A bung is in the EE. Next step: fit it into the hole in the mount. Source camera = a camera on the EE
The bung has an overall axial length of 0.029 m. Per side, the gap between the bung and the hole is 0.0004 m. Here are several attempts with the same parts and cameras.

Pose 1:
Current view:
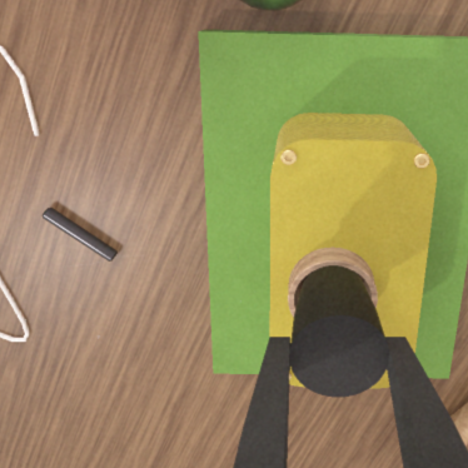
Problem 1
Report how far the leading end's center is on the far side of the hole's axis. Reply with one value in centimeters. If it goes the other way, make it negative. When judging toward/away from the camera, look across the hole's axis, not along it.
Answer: -0.4
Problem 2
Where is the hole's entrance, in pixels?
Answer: (332, 300)
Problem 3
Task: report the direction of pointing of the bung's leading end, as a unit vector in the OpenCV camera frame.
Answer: [0.00, -0.34, 0.94]

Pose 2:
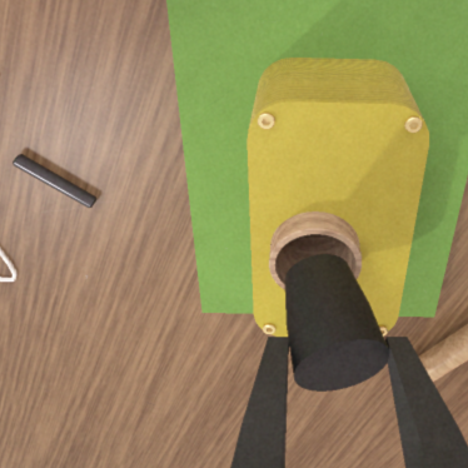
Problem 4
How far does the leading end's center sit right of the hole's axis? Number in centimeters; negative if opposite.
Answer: 0.0
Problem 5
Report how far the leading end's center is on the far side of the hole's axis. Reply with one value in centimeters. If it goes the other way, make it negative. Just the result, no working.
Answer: 0.0
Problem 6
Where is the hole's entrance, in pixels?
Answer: (315, 266)
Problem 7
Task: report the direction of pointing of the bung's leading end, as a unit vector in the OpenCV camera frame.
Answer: [-0.20, -0.65, 0.73]

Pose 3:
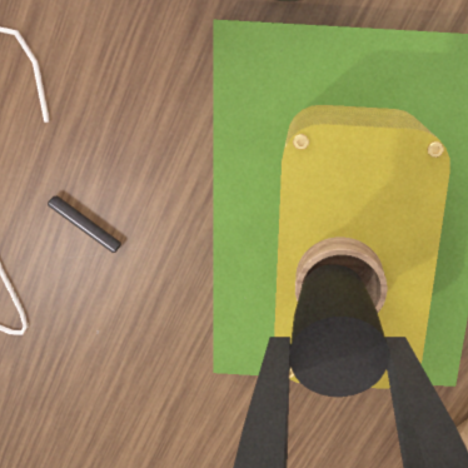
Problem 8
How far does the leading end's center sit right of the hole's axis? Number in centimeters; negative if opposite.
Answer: -0.3
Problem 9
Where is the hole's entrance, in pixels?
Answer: (341, 290)
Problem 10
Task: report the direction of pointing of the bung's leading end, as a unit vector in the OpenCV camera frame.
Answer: [0.00, -0.35, 0.93]
